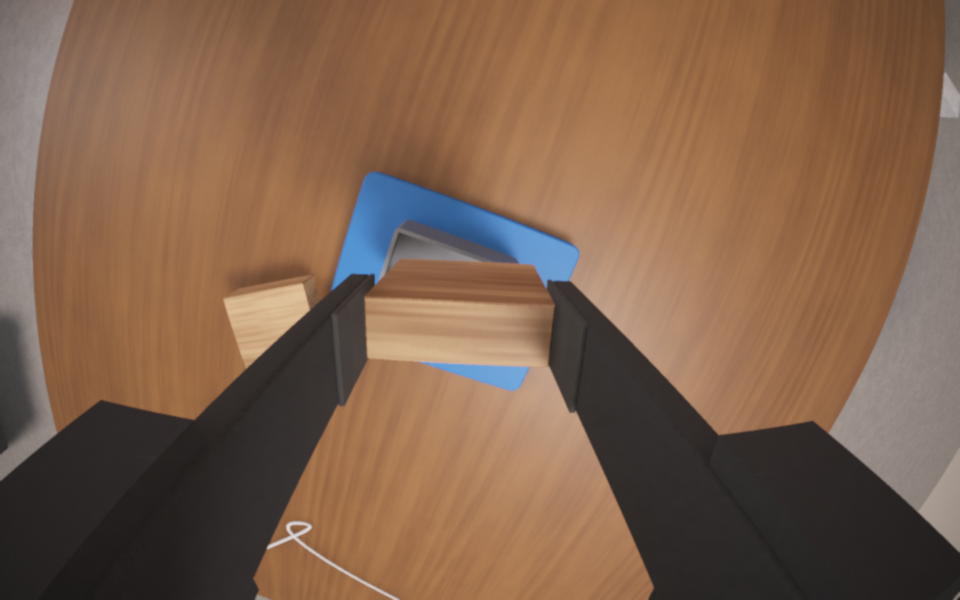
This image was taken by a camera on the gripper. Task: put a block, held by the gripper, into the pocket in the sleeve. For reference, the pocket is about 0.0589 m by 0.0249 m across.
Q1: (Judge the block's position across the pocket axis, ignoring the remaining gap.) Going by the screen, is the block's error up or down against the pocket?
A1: The error is up on the screen.
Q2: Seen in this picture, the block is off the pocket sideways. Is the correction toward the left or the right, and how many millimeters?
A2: Toward the left, 6 mm
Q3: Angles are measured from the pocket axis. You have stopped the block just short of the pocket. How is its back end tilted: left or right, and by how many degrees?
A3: Left, 3.1°
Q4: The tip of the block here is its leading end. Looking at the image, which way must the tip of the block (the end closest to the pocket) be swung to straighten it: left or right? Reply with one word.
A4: left
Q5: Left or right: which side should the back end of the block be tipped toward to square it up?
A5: Right
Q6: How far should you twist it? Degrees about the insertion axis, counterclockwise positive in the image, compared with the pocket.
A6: -18.2
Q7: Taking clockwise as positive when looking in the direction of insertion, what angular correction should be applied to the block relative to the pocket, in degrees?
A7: 18.2°
